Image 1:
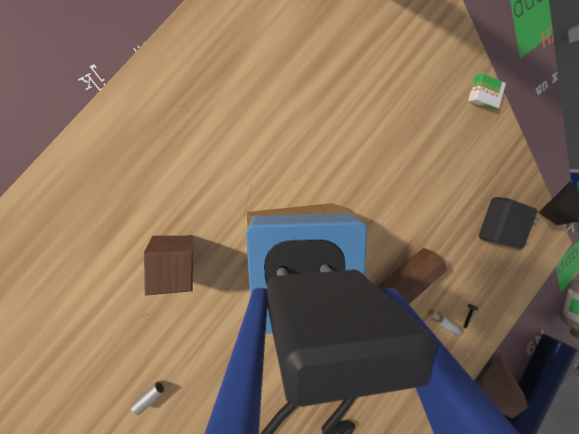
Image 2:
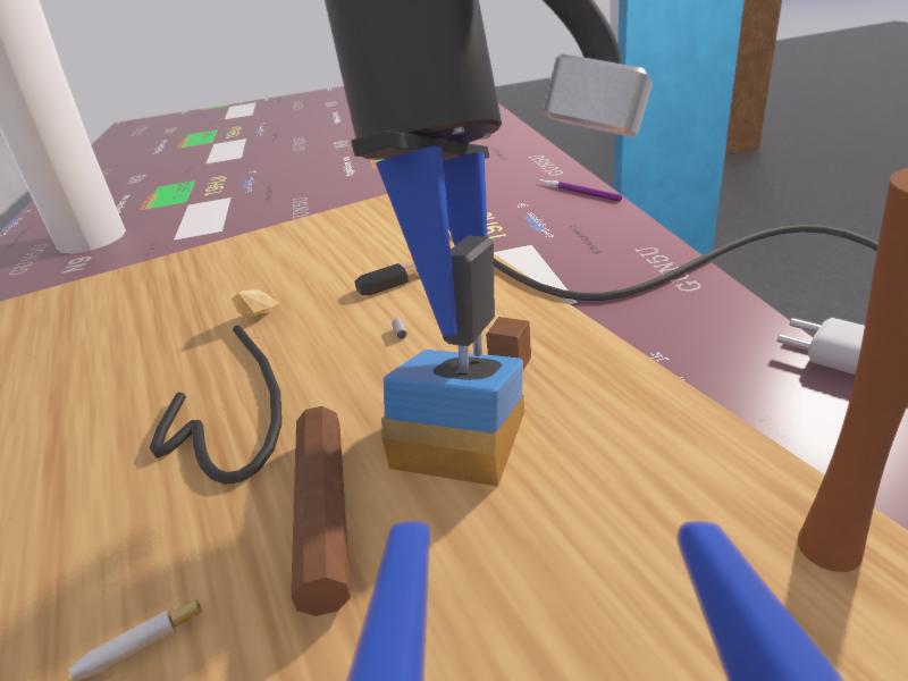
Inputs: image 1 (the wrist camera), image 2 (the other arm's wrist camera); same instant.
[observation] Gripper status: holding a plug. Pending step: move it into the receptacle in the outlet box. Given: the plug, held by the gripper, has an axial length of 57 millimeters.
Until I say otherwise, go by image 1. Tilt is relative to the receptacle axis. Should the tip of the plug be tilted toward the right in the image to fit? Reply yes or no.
yes
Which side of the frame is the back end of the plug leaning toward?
Right
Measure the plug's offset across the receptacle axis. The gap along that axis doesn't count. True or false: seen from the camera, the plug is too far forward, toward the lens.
True
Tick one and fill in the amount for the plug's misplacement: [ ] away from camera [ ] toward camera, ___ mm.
Toward camera, 1 mm
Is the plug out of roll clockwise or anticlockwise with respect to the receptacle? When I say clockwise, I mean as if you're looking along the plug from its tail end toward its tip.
clockwise
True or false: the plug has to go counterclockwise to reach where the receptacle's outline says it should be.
True.
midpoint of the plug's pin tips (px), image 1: (303, 270)
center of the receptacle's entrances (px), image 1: (304, 270)
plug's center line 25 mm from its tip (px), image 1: (321, 300)
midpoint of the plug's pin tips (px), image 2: (471, 363)
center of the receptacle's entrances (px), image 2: (467, 367)
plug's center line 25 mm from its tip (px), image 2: (469, 313)
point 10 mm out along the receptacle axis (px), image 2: (468, 347)
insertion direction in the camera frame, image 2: [0.00, 0.97, 0.25]
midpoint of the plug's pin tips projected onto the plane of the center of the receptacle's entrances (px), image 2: (471, 367)
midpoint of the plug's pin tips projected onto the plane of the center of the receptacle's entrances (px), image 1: (303, 268)
